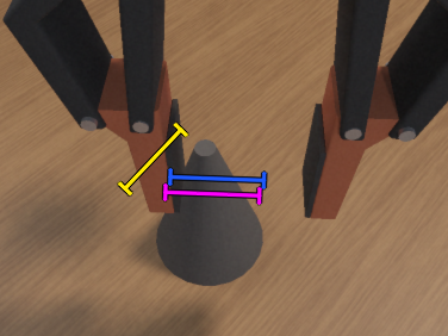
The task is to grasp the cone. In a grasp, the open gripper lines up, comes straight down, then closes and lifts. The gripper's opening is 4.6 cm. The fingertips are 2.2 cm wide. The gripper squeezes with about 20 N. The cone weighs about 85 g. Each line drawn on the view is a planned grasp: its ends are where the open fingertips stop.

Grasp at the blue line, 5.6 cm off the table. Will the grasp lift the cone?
Yes
